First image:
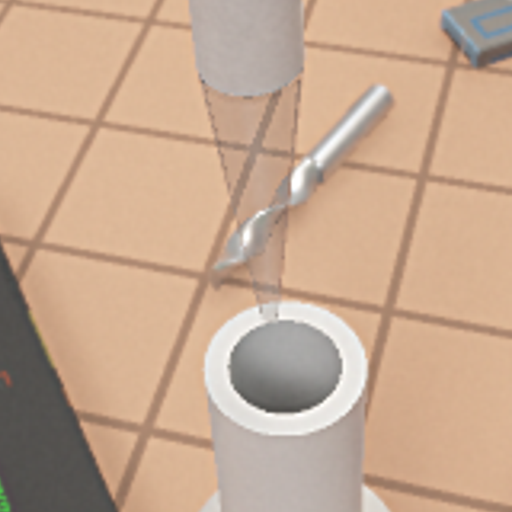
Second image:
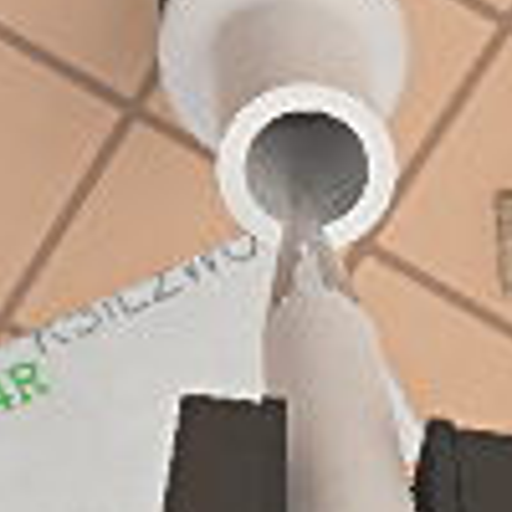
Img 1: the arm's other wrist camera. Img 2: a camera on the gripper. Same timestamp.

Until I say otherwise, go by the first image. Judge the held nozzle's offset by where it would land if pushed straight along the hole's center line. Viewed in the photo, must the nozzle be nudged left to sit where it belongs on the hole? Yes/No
No
